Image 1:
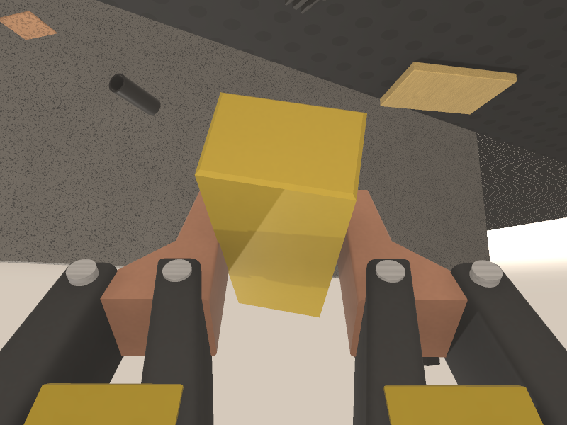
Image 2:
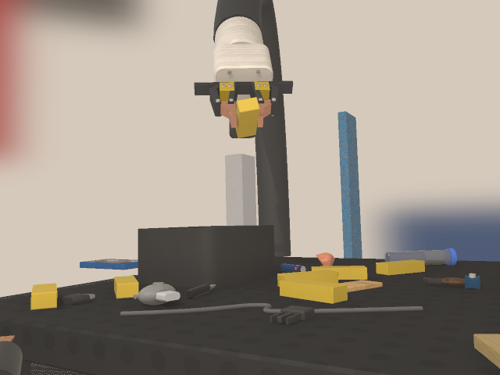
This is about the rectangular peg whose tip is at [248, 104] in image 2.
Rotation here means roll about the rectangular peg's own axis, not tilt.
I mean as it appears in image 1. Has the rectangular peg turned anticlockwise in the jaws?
no

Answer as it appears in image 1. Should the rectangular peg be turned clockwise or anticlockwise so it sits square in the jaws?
anticlockwise
